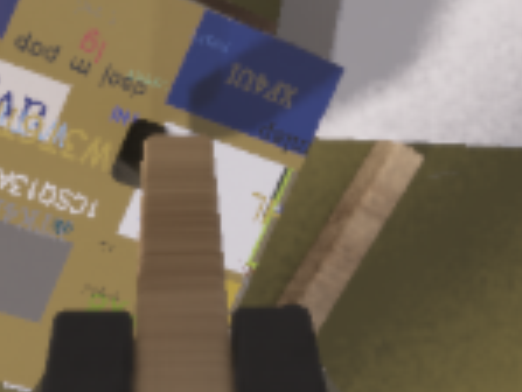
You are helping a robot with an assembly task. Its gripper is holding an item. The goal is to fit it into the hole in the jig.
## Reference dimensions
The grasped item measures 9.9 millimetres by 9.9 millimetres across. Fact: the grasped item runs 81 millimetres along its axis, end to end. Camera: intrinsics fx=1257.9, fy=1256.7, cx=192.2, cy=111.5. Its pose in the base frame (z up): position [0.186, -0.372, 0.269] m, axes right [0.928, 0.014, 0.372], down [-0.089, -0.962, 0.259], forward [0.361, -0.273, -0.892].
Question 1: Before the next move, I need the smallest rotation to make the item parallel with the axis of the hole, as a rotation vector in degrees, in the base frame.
[-4, 21, 0]

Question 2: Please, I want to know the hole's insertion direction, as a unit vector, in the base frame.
[0.00, 0.00, -1.00]

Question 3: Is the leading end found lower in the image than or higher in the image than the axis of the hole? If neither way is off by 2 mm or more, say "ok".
ok

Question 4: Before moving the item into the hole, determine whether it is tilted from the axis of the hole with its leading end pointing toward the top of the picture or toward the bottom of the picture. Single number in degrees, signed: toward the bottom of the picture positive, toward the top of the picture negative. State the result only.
-4

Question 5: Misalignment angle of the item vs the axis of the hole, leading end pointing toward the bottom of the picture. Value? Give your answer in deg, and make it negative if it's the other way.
-4

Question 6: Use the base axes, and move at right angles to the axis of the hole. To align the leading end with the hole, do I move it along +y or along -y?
-y

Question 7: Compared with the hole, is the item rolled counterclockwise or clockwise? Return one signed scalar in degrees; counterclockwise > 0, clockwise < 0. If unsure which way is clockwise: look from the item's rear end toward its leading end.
+27

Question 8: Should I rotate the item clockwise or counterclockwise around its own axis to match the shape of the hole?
Clockwise

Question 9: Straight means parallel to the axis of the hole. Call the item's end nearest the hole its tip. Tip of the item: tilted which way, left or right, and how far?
21° to the right

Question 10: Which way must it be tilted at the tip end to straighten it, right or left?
left

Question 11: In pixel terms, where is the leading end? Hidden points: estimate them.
[178, 166]

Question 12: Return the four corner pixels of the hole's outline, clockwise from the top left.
[134, 114], [193, 136], [165, 198], [106, 178]

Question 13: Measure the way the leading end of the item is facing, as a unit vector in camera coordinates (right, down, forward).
[-0.02, -0.35, 0.94]

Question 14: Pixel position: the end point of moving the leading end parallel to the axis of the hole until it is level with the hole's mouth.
[155, 146]

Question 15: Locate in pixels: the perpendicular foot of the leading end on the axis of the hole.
[173, 177]
